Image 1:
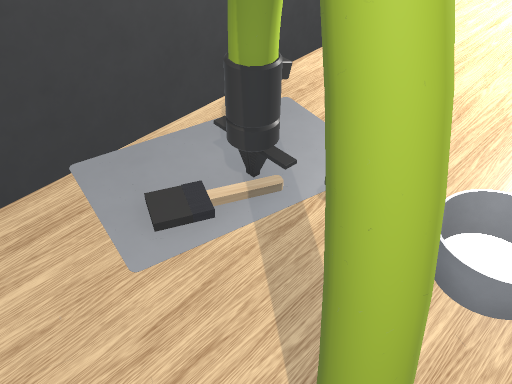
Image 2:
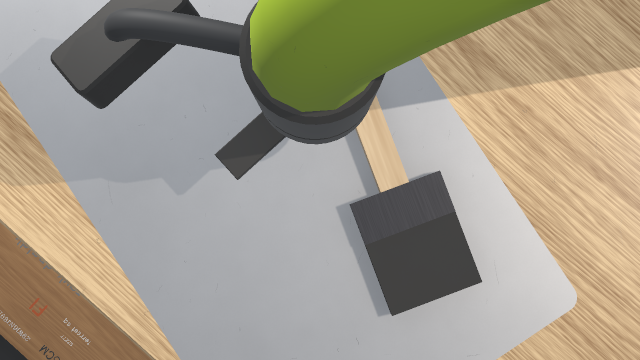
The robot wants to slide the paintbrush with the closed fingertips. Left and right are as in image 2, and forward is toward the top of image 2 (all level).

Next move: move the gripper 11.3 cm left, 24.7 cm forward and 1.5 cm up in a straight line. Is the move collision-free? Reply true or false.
true
